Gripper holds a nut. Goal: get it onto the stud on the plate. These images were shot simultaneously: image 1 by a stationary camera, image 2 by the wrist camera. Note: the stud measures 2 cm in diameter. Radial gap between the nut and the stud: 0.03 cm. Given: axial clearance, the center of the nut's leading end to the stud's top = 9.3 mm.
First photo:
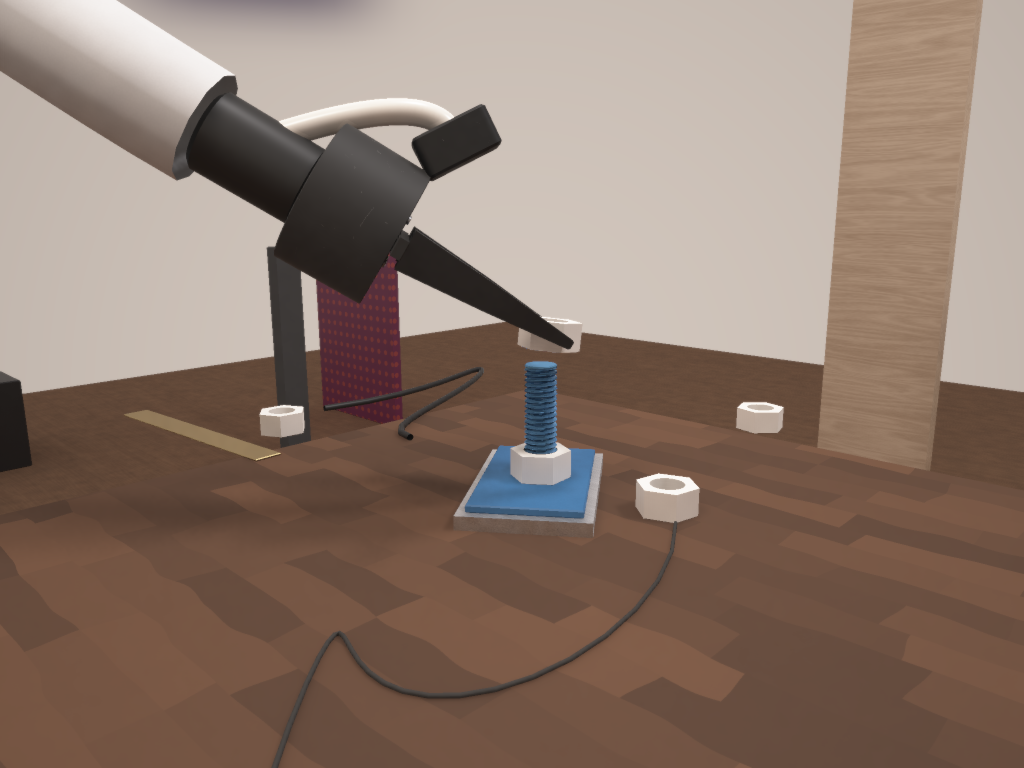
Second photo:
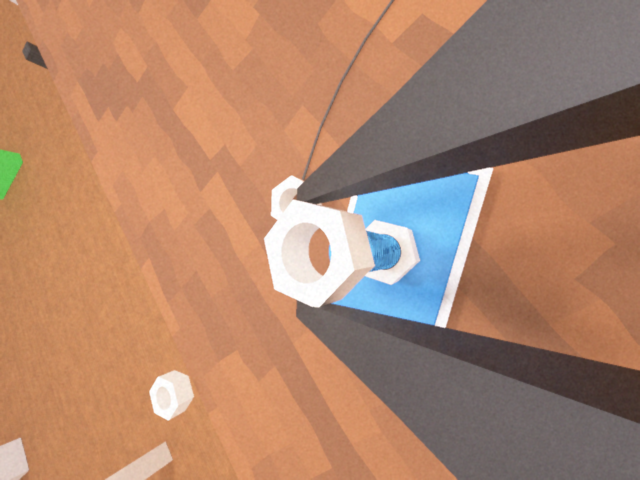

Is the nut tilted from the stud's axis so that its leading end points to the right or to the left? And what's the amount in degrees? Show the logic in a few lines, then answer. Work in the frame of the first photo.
Leading end at (548, 348)
10 mm back along its center line: (550, 331)
If it were straight, that would be at (548, 331)
The difference has a component of 1.7 px to the right
At about 1.7 px/mm, that's 1.7 / 1.7 = 1.0 mm
Its tail end leans asin(1.0 / 10) = 6° that way, so its leading end points to the left
Answer: left, 6°
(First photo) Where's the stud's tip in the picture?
(540, 364)
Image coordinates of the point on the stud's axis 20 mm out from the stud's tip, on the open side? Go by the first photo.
(541, 330)
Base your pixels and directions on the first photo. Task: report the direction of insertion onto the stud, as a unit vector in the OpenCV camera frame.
[0.00, 0.98, 0.22]
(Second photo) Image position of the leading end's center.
(330, 251)
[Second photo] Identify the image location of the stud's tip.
(350, 251)
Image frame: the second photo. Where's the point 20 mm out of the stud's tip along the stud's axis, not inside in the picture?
(329, 251)
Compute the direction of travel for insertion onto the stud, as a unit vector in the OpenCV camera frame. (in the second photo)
[0.44, 0.04, 0.90]
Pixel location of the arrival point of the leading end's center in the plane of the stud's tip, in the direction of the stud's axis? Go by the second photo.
(339, 251)
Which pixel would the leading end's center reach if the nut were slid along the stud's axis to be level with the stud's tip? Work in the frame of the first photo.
(548, 364)
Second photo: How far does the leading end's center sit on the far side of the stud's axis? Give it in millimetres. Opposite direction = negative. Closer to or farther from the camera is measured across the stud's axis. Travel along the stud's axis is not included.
+4.4
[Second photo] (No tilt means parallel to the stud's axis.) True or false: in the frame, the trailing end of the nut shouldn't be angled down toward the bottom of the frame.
True
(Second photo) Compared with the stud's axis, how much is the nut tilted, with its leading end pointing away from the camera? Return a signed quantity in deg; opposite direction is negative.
-6
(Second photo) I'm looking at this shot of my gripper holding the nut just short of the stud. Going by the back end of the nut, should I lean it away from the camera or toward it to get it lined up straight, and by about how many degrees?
Toward the camera, 6°
